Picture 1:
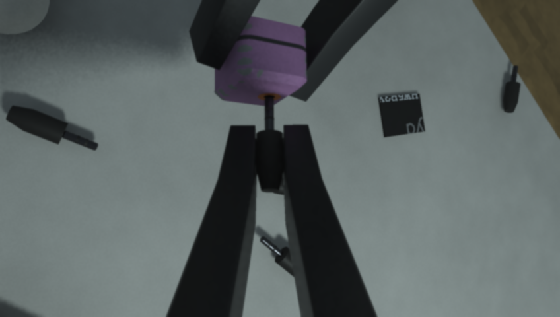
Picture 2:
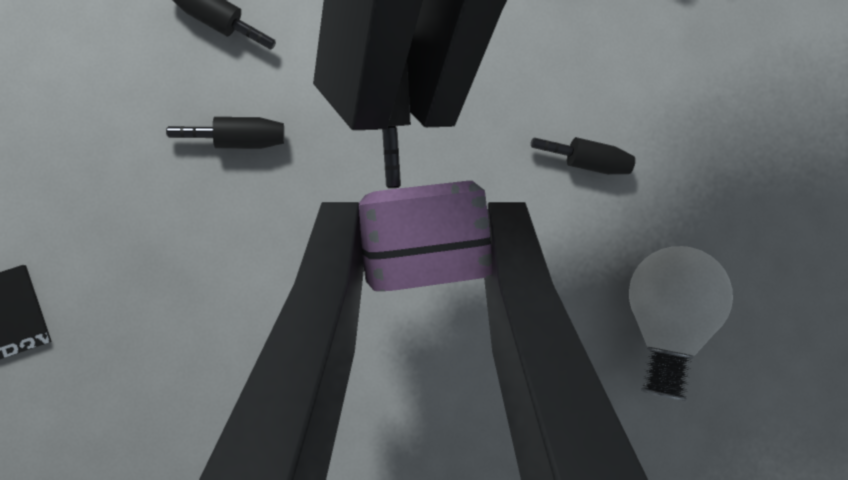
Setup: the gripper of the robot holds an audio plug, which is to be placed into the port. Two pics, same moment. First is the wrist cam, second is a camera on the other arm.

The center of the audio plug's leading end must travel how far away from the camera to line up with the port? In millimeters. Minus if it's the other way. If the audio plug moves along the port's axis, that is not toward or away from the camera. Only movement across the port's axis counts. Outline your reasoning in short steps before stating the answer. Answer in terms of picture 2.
Picture 2: leading end at (393, 188), port at (393, 190)
Picture 1: leading end at (269, 98), port at (269, 96)
Let g be the gap along the axis, d the offset away from picture 2's camera, and s the offset to the right in picture 2
s ≈ 0.2 mm
In picture 2 it looks 0.6 mm out along the axis: 1.0 g - 0.03 d = 0.6
In picture 1 it looks -0.1 mm across the axis (right is positive): -0.53 d - 0.85 s = -0.1
Solving: g = 0.6 mm, d = -0.1 mm
Answer: 0.1
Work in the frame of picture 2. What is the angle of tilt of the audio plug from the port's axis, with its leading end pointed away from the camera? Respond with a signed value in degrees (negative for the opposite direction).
5
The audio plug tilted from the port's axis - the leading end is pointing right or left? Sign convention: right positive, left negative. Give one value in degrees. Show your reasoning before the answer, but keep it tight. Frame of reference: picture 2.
Leading end at (393, 188)
10 mm back along its center line: (390, 143)
If it were straight, that would be at (388, 144)
The difference has a component of 2.4 px right
At about 4.41 px/mm, that's 2.4 / 4.41 = 0.5 mm
Its rear end leans asin(0.5 / 10) = 3° that way, so its leading end points left
Answer: -3
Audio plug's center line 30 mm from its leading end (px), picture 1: (270, 177)
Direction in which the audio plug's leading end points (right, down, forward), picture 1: [-0.02, -0.96, 0.29]
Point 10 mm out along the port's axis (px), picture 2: (387, 147)
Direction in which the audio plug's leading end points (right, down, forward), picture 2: [0.06, 0.99, 0.14]
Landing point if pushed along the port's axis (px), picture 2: (393, 190)
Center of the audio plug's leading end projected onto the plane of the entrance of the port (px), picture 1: (269, 96)
